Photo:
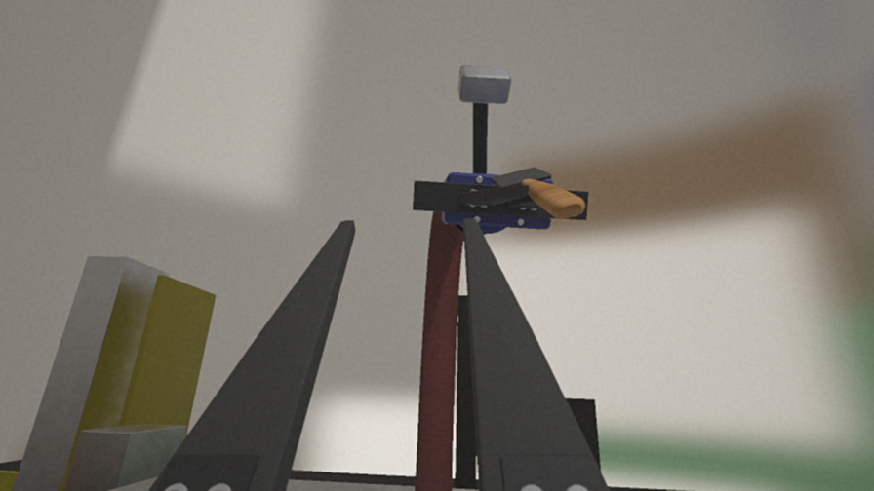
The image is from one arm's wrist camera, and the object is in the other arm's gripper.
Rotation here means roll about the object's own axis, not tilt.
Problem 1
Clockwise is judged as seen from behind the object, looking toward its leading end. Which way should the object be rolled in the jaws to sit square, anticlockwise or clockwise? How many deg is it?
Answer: 17 deg anticlockwise
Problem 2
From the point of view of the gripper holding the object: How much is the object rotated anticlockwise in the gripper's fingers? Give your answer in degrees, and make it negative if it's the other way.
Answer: -17
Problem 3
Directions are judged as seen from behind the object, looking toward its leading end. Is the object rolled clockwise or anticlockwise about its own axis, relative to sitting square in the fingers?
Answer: Clockwise
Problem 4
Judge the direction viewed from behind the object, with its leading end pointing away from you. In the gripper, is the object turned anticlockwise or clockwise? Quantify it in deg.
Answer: 17 deg clockwise
